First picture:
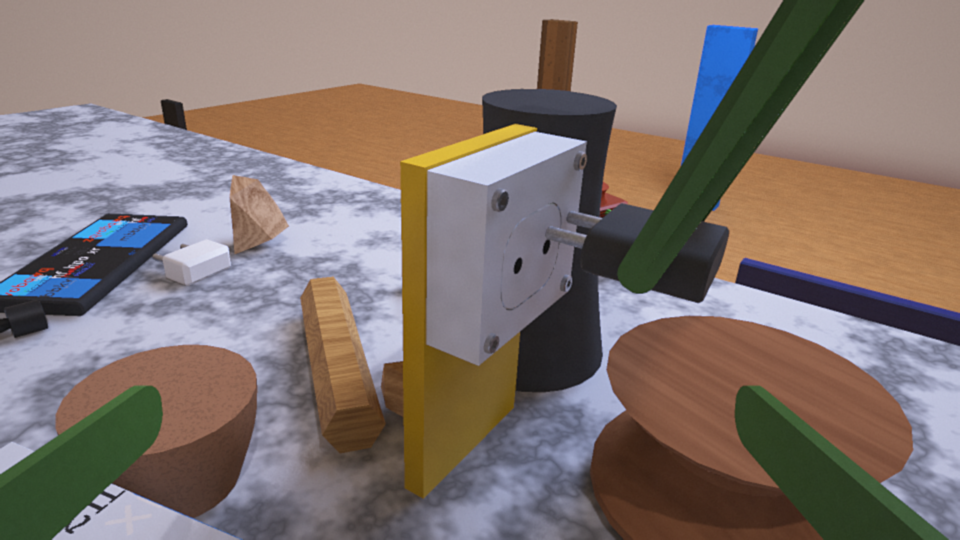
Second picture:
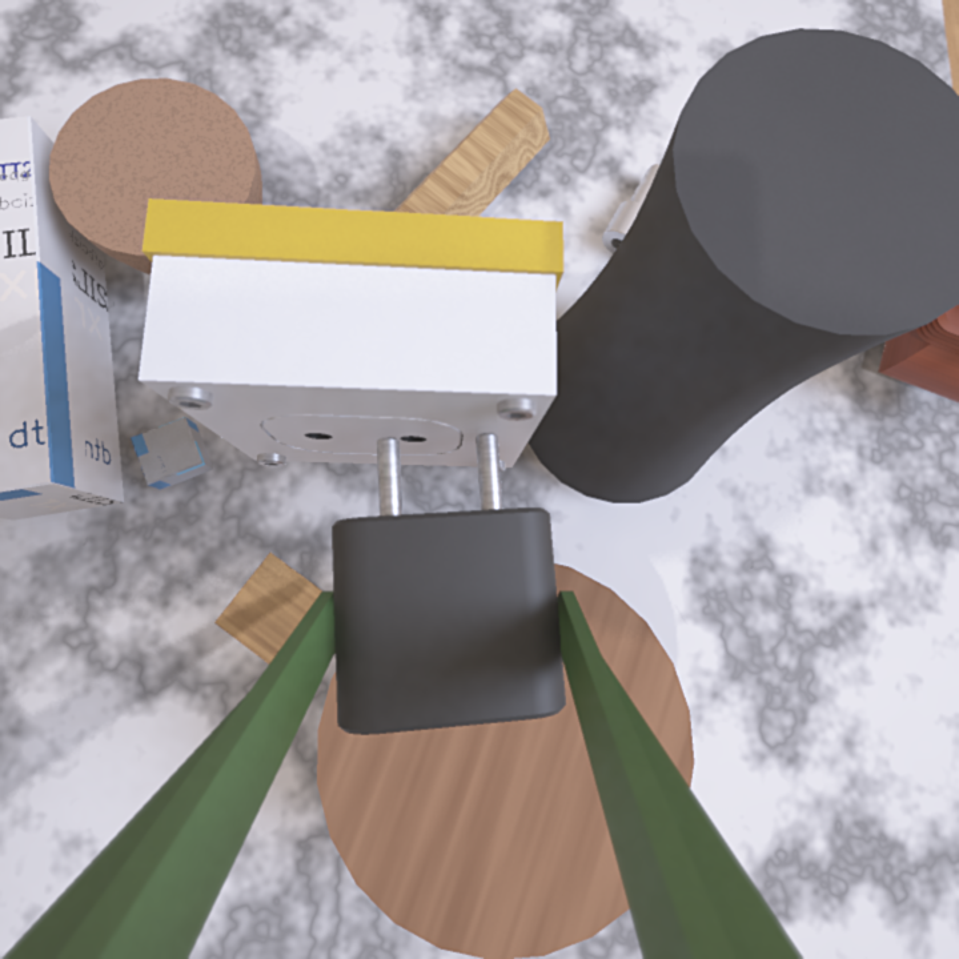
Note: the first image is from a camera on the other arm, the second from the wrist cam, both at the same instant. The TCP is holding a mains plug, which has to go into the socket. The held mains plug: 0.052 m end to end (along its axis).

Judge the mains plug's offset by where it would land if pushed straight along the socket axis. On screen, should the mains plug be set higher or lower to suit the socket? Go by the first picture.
lower
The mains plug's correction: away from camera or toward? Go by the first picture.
Toward the camera.
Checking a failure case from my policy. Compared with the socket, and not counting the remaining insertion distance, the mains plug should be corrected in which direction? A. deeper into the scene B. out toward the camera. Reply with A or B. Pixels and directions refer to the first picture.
B
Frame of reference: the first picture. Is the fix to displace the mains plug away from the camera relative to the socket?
No
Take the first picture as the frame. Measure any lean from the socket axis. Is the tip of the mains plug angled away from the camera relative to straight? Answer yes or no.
no
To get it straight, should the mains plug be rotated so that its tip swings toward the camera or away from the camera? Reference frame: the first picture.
Away from the camera
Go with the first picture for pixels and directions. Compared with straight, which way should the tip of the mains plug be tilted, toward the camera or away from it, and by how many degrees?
Away from the camera, 5°
